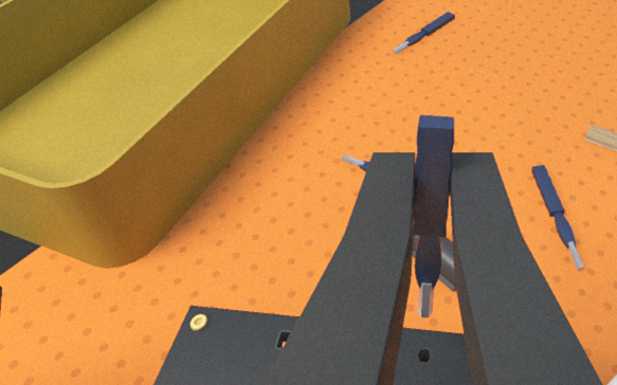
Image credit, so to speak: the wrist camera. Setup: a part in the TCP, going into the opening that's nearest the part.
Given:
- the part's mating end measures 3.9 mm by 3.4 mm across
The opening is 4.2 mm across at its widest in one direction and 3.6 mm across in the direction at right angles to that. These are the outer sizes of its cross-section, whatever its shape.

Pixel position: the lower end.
(425, 312)

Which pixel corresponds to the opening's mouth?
(424, 355)

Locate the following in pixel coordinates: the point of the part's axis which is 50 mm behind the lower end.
(433, 171)

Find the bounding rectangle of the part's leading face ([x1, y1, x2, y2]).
[418, 306, 432, 318]

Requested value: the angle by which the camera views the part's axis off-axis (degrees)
34 deg

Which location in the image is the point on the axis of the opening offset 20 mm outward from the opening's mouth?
(423, 320)

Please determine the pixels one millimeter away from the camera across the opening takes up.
3.6

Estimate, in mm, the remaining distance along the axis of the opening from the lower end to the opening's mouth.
20.1 mm

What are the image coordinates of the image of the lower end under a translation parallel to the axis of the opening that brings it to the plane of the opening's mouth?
(425, 347)

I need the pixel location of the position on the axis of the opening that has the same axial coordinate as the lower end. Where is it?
(423, 320)

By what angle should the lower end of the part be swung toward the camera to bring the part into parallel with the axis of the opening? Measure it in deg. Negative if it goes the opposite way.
-6

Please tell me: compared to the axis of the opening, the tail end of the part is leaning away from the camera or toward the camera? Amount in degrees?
away, 6 deg

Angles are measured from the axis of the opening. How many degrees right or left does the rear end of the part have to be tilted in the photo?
3° left.

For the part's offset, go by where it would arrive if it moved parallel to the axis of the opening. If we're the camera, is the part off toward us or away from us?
away from us

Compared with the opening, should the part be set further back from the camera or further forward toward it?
Further forward

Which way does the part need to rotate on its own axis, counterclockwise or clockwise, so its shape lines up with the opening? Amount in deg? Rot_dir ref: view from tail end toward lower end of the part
clockwise, 3 deg
